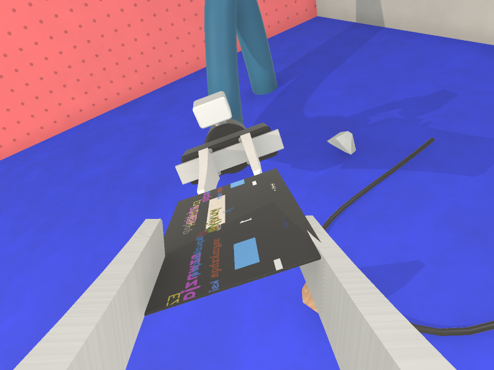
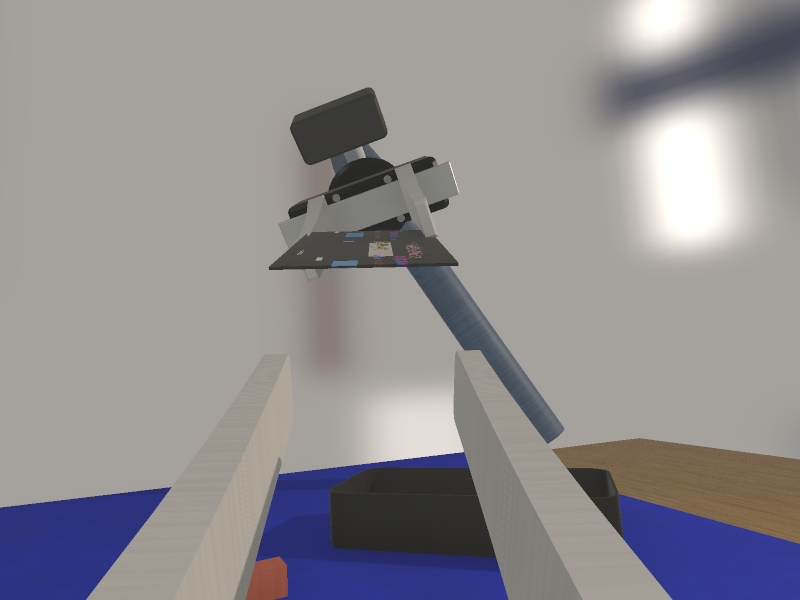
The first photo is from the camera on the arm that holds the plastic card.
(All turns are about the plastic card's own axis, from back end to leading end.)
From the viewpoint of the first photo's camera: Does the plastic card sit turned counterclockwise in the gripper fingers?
yes

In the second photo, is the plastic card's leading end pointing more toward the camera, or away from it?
toward

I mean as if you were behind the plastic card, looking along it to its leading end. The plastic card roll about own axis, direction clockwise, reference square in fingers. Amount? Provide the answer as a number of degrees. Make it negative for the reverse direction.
-19

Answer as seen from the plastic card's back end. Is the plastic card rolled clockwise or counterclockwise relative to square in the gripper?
counterclockwise
